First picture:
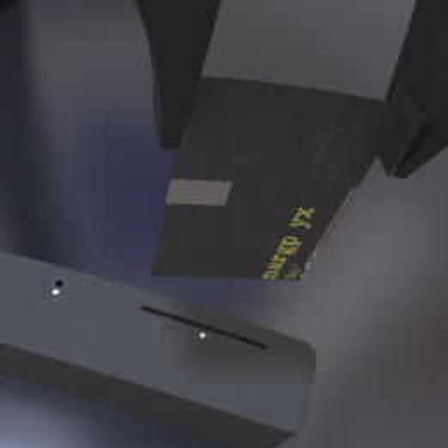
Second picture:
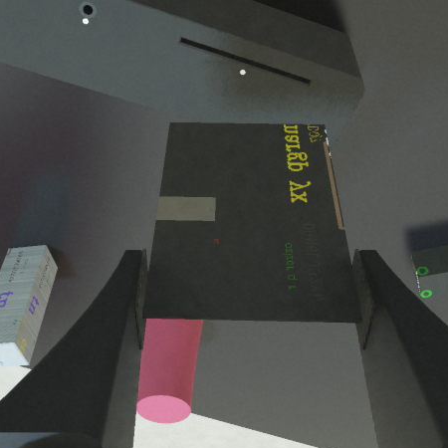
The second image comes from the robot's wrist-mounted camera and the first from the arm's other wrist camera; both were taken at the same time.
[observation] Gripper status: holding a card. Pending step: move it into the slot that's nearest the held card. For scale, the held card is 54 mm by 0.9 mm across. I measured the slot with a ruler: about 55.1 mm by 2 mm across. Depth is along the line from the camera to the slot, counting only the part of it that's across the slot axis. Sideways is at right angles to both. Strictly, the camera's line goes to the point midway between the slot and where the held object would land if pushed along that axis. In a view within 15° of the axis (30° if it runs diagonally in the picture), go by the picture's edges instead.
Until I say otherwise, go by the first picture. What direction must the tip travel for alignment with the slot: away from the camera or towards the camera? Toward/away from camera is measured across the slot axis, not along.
away
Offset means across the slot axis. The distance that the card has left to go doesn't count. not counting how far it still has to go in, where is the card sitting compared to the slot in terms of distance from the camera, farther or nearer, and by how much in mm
nearer, 1.3 mm
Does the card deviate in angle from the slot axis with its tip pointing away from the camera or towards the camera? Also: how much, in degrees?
0°
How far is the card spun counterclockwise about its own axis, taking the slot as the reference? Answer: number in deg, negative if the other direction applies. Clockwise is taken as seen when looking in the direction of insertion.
19
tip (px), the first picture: (227, 276)
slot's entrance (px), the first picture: (204, 326)
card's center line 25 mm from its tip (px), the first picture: (245, 236)
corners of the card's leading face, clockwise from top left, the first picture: (155, 274), (294, 278), (295, 280), (155, 276)
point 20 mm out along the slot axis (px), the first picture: (214, 303)
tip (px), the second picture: (247, 124)
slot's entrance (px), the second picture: (246, 62)
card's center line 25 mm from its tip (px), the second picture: (248, 167)
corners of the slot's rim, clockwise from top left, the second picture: (182, 38), (309, 80), (307, 84), (180, 43)
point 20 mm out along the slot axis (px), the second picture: (247, 87)
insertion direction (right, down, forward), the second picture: [0.03, -0.70, 0.71]
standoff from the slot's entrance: 42.4 mm
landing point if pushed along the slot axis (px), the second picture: (245, 65)
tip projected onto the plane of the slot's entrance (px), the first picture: (204, 329)
